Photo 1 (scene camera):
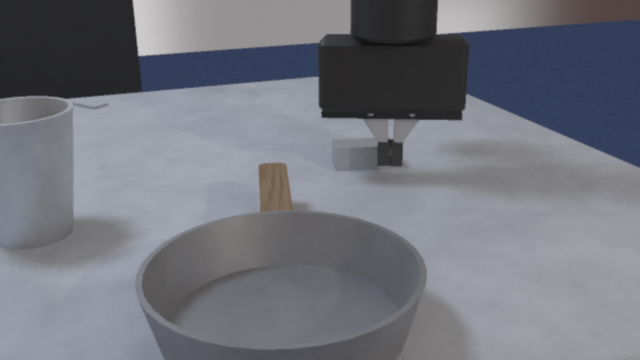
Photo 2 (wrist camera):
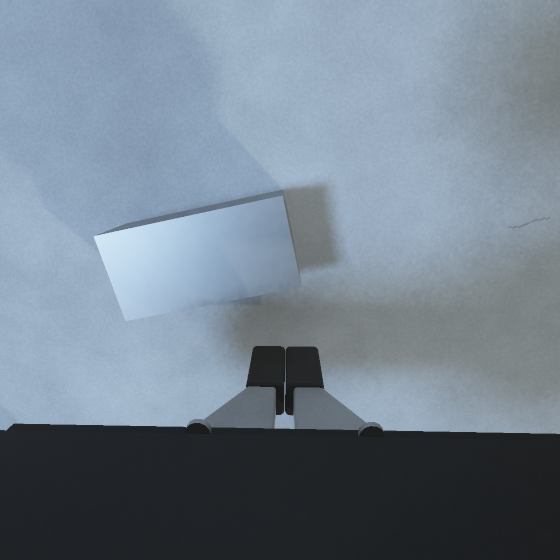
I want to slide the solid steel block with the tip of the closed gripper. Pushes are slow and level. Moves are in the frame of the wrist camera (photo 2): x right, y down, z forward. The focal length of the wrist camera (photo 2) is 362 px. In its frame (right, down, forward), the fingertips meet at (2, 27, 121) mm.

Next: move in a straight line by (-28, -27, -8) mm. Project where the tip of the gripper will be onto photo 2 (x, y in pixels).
(194, 280)

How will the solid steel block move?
It slides, and turns clockwise by about 10° (seen from above).

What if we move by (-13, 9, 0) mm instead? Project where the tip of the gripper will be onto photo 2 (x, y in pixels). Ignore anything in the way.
(246, 387)

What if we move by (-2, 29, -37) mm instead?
(280, 520)
